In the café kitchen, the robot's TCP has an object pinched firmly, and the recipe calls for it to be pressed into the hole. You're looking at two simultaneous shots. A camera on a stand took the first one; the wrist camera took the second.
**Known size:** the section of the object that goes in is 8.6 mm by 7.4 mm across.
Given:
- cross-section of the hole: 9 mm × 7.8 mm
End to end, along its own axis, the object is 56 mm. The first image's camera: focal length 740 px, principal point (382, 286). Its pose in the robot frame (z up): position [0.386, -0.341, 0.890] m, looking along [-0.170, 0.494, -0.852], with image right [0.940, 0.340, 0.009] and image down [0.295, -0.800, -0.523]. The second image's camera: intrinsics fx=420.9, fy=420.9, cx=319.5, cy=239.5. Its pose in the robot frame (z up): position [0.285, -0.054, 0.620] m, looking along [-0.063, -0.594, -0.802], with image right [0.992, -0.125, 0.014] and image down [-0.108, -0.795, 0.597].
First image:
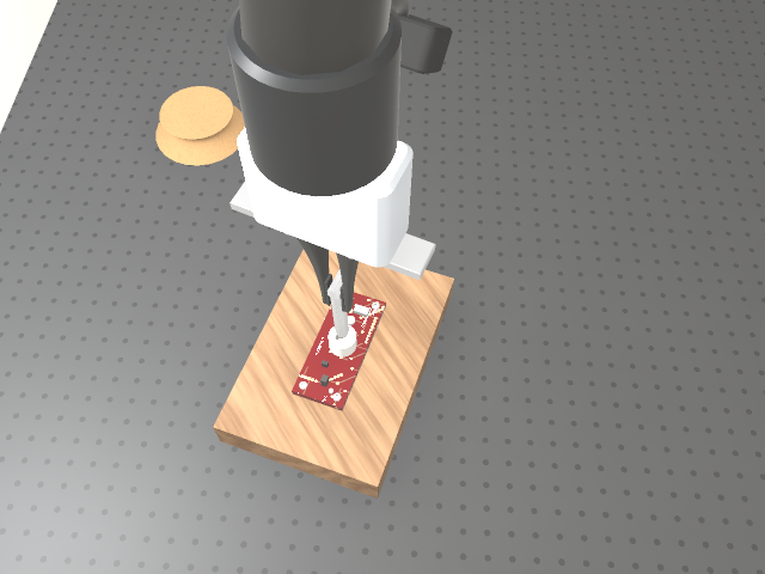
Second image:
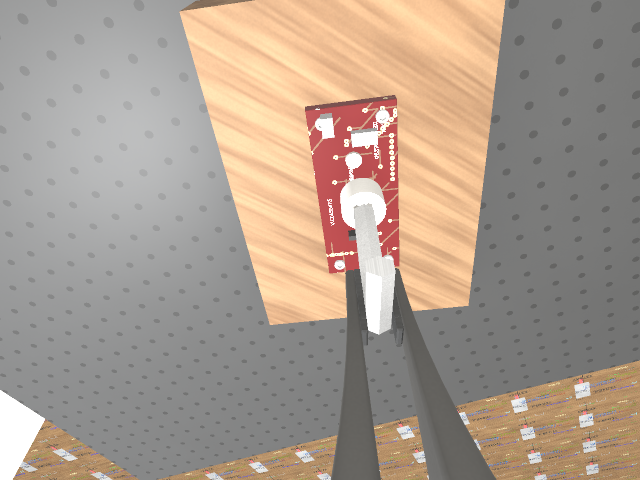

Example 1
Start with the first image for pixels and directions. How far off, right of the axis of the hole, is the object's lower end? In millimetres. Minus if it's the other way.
0.3
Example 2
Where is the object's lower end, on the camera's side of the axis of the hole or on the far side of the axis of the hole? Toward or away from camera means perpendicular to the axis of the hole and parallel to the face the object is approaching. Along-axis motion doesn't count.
Far side
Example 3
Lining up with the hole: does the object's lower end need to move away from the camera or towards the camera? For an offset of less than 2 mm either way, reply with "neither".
neither
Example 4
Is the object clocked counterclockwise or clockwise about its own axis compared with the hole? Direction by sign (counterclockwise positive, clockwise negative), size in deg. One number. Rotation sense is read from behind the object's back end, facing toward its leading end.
-4
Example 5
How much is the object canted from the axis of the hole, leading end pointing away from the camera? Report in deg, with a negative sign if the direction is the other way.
1
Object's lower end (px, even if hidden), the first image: (342, 332)
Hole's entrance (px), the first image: (342, 336)
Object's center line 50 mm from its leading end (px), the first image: (337, 291)
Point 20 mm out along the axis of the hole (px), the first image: (341, 320)
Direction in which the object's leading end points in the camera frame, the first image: [0.01, 0.51, 0.86]
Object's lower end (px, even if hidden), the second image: (363, 212)
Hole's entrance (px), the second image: (363, 211)
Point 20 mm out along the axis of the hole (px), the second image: (369, 241)
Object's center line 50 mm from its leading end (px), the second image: (377, 308)
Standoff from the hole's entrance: 2.7 mm
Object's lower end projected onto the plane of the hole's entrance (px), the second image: (362, 208)
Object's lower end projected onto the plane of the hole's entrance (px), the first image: (342, 334)
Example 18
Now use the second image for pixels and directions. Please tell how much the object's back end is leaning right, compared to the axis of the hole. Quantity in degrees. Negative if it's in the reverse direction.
-1
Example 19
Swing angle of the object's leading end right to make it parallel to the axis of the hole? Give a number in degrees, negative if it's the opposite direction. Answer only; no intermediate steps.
-1
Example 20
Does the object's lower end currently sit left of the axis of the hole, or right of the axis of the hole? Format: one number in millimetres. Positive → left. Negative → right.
0.2
